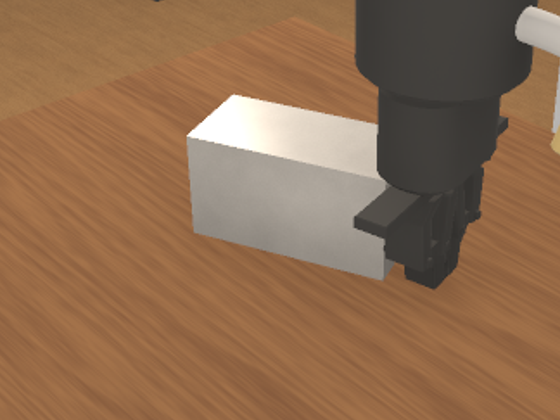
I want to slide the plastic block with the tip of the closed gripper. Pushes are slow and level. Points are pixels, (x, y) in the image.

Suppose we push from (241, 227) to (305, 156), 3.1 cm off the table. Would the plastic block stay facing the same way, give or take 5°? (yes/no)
no
